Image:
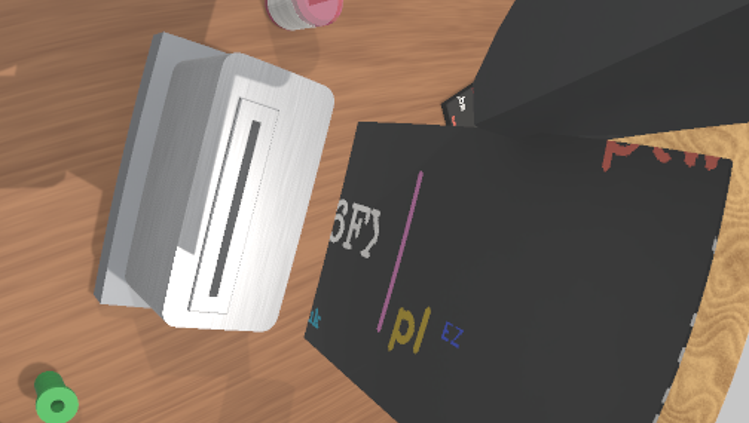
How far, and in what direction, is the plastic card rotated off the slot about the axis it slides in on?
2 degrees counterclockwise
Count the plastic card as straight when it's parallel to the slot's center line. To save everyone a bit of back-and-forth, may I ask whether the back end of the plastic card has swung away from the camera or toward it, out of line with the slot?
Toward
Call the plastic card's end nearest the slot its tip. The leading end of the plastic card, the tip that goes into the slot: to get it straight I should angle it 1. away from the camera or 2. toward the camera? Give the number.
2
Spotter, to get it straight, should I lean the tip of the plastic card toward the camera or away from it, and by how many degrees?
Toward the camera, 12°
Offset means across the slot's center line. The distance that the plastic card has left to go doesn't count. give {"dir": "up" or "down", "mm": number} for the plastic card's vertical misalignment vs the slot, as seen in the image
{"dir": "up", "mm": 3.8}
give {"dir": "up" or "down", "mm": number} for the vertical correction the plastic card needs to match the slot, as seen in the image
{"dir": "down", "mm": 3.8}
